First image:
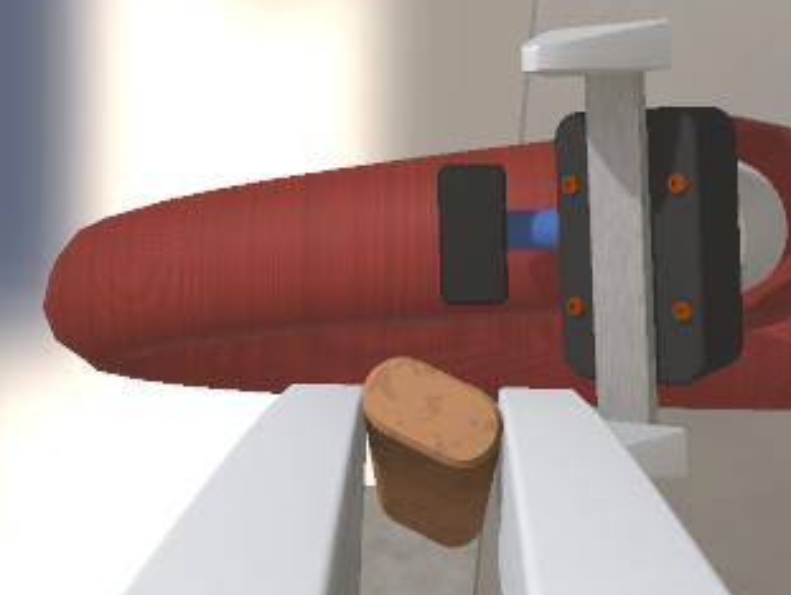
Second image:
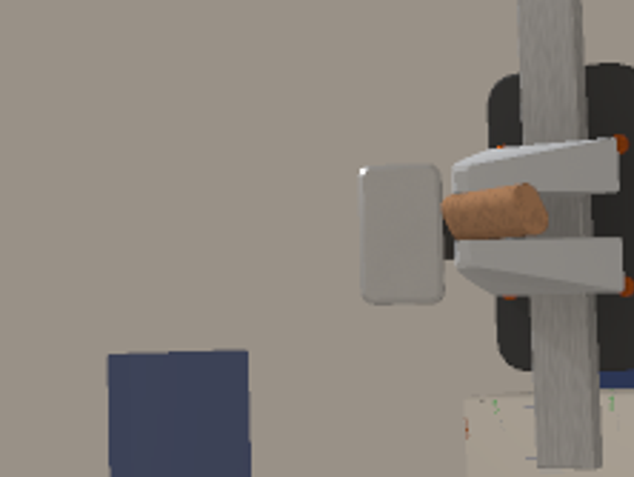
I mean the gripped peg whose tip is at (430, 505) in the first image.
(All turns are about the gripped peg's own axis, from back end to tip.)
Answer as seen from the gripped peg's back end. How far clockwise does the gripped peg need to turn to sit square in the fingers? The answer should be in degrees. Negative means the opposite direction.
-25

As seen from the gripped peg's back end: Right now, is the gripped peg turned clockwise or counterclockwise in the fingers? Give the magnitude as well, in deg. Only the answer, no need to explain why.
Clockwise, 25°

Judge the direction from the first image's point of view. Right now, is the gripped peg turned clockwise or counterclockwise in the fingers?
Clockwise

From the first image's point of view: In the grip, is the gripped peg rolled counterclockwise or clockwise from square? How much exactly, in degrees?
Clockwise, 25°
